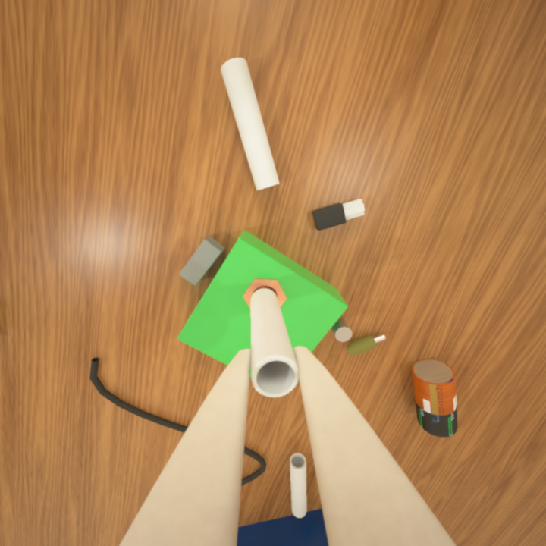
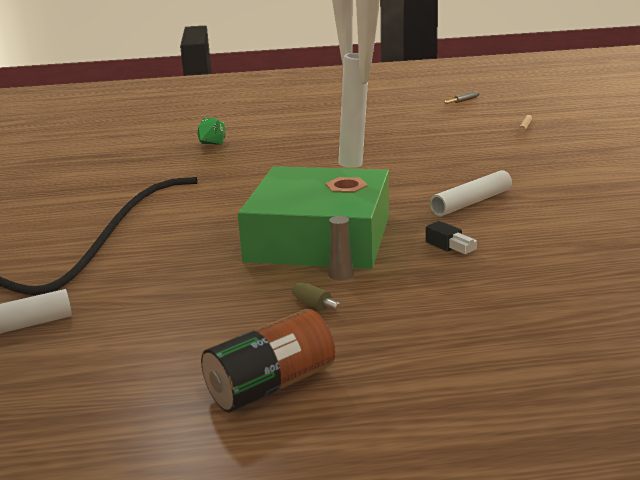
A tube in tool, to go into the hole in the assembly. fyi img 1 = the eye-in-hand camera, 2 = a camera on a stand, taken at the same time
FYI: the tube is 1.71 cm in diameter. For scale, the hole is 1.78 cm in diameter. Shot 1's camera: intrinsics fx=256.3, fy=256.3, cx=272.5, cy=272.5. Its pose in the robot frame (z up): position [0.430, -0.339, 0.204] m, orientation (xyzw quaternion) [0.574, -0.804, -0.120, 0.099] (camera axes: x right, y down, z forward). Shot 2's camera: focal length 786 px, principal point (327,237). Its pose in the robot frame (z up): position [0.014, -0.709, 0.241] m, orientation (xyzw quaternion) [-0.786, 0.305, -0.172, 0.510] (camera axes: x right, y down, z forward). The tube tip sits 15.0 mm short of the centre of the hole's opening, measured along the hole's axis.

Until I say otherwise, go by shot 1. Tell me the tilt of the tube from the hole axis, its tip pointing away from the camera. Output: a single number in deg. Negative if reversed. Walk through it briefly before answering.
If it were straight, the tube would be seen about 24° from end-on
It's seen about 21° from end-on
Its rear end leans 24 - 21 = 3° nearer to the camera, so its tip points further from the camera
=> 3
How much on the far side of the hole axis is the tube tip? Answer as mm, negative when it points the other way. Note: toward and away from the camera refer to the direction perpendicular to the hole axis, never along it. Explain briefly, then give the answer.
Shot 1: tip at (264,301), hole at (264,297)
Shot 2: tip at (350,163), hole at (346,183)
Let g be the gap along the axis, d the offset away from shot 1's camera, and s the offset to the right in shot 1
s ≈ -0.5 mm
In shot 1 it looks 2.4 mm out along the axis: 0.4 g + 0.92 d = 2.4
In shot 2 it looks 14.6 mm out along the axis: 0.93 g - 0.13 d - 0.33 s = 14.6
Solving: g = 15.0 mm, d = -3.9 mm
=> -3.9
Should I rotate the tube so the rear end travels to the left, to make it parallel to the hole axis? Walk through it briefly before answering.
Tip at (264,301)
50 mm back along its center line: (270,340)
If it were straight, that would be at (262,346)
The difference has a component of 6.9 px to the right
At about 2.21 px/mm, that's 6.9 / 2.21 = 3.1 mm
Its rear end leans asin(3.1 / 50) = 4° that way, so its tip points to the left
=> Yes
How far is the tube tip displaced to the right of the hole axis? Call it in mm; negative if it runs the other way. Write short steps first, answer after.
Tip at (264,301), hole at (264,297)
Gap along the axis ≈ 15.0 mm
Pushed straight in, it lands at (264,292)
Its miss has a component of 0.7 px to the left
Scale that way ≈ 1.43 px/mm
Offset = 0.7 / 1.43 = 0.5 mm
=> -0.5
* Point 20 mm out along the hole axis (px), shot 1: (264,310)
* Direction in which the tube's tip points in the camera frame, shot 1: [-0.09, -0.25, 0.97]
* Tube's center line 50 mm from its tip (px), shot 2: (354,94)
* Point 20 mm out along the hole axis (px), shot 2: (345,157)
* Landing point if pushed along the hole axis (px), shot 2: (351,182)
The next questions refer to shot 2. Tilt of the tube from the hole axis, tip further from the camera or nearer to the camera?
Further
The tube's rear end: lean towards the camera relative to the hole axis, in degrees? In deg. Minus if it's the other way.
2
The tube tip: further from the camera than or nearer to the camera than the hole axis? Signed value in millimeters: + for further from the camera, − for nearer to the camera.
1.9
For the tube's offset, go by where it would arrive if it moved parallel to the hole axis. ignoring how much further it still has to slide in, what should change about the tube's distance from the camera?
make it closer
